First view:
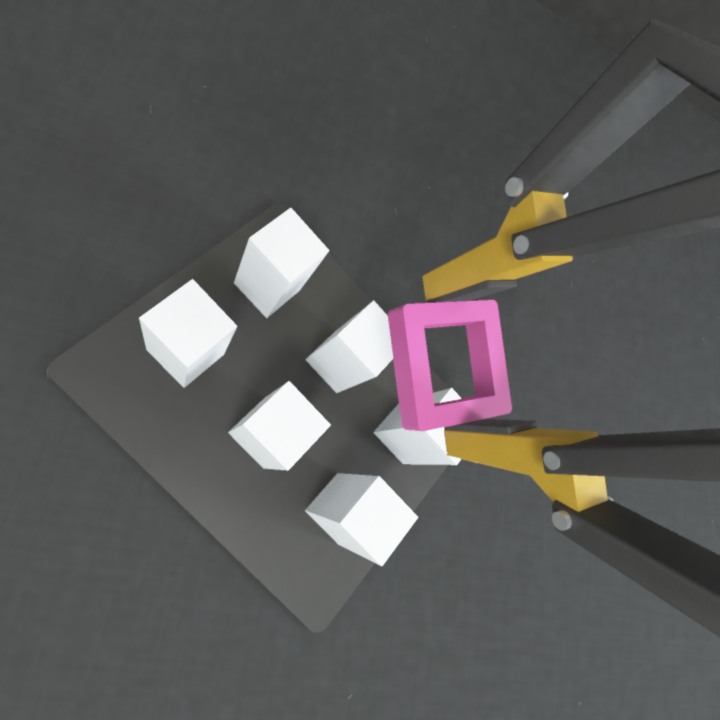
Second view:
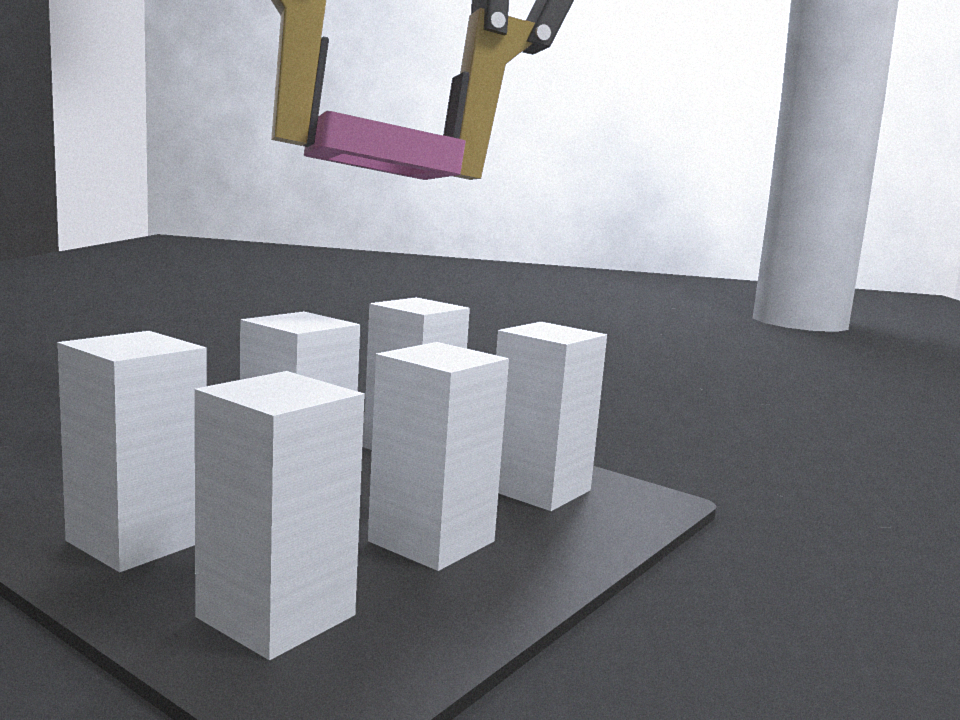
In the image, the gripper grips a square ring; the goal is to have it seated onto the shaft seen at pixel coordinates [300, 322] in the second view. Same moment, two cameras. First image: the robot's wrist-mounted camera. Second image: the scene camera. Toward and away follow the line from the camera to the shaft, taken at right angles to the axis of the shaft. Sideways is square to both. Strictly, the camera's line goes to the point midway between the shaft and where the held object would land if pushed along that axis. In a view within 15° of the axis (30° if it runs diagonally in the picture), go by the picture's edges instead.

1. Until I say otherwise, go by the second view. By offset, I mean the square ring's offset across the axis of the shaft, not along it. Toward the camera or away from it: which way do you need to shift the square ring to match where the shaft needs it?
Toward
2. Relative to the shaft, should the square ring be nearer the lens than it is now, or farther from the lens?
Nearer
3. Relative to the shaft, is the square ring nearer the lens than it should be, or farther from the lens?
Farther
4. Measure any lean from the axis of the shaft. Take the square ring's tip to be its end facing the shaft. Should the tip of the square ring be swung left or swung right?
It should be swung right.
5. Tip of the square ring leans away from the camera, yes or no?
No
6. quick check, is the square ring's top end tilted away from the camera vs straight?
yes
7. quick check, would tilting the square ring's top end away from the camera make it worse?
yes
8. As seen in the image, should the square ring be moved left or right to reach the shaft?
Left
